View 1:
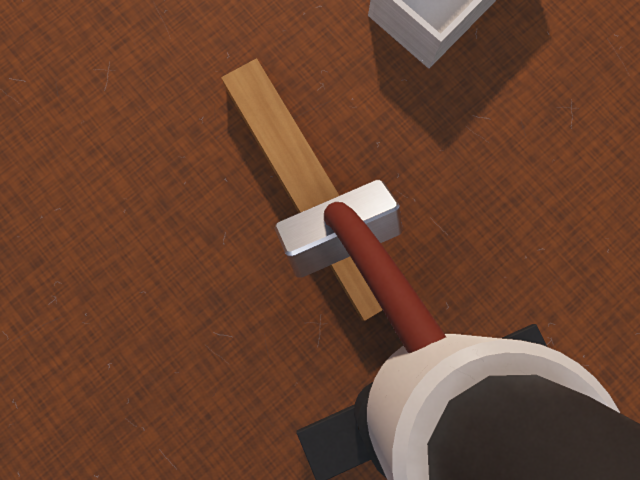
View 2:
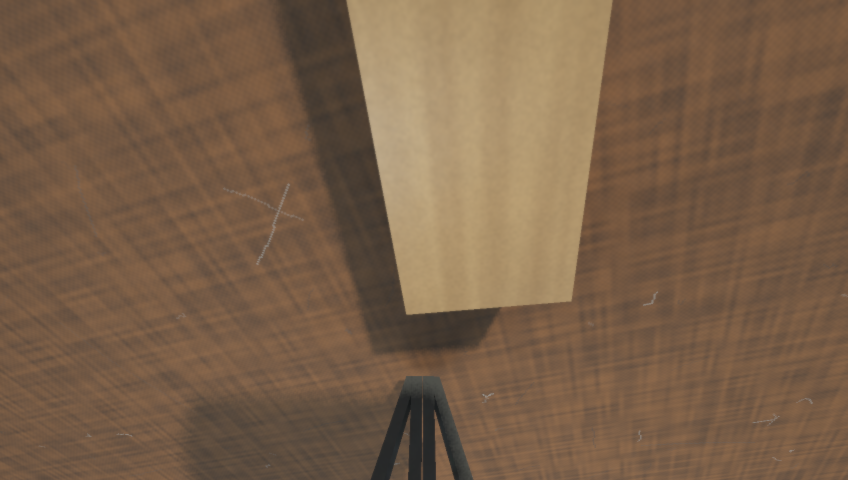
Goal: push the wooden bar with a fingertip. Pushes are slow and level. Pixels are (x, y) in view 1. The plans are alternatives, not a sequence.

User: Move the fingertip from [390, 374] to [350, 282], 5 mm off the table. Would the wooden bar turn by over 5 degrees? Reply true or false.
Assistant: false

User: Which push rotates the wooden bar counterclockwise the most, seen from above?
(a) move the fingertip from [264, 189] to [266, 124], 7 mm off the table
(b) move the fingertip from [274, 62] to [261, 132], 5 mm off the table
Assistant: (b)

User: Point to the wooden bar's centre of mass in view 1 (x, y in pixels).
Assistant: [308, 188]

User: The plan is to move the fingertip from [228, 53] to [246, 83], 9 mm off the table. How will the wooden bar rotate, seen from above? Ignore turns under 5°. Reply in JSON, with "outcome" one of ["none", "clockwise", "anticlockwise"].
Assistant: {"outcome": "none"}

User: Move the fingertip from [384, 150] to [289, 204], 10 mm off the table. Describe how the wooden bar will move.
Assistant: It slides, and turns clockwise by about 20° (seen from above).

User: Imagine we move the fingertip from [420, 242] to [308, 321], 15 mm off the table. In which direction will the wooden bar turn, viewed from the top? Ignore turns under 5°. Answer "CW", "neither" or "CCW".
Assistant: CW

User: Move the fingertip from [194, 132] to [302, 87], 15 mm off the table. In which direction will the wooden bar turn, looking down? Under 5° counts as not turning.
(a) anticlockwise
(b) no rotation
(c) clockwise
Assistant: c

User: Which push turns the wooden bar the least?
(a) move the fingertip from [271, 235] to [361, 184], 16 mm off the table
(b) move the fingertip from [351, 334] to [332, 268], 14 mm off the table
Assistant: (b)

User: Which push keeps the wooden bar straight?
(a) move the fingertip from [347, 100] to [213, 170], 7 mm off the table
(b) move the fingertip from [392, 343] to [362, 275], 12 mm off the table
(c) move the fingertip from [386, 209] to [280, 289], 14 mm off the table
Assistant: (b)
